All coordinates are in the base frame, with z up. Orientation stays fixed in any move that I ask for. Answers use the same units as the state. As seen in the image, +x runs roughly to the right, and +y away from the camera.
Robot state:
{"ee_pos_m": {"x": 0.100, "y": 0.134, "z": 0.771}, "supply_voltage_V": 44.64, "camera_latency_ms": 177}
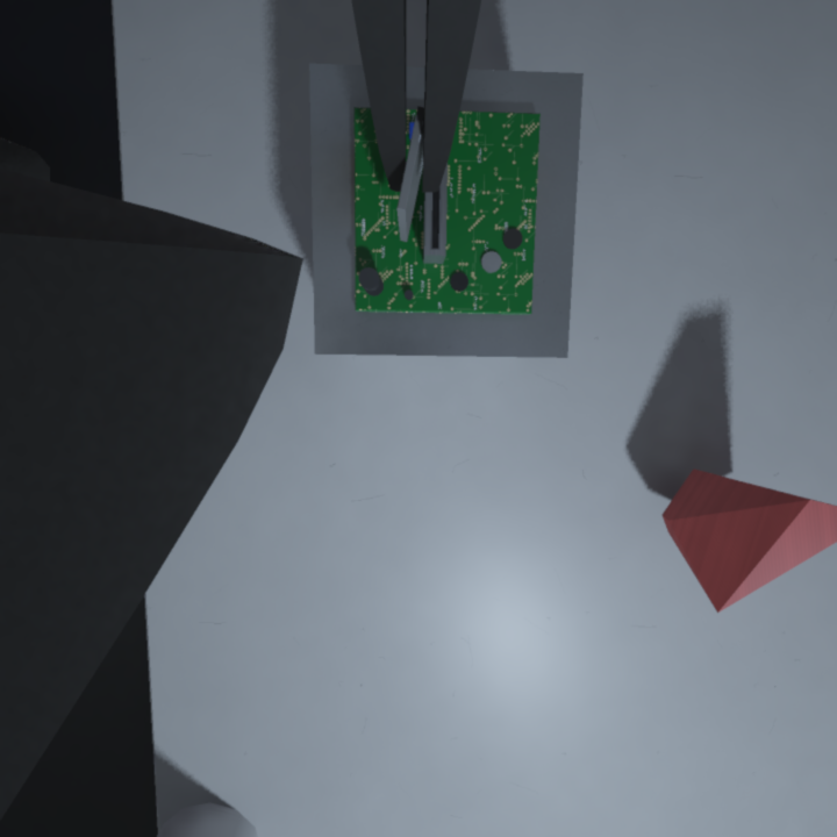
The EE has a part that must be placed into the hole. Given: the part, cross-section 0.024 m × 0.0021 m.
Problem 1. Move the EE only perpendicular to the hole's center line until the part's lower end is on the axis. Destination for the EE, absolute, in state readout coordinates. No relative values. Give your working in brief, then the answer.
Now at {"x": 0.100, "y": 0.134, "z": 0.771}
Move by {"x": 0.008, "y": 0.000, "z": 0.000}
x: 0.100 + 0.008 = 0.108
y: 0.134 + 0.000 = 0.134
z: 0.771 + 0.000 = 0.771
So: {"x": 0.108, "y": 0.134, "z": 0.771}

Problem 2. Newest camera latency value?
177 ms

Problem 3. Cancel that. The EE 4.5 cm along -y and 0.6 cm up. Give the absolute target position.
{"x": 0.100, "y": 0.089, "z": 0.777}
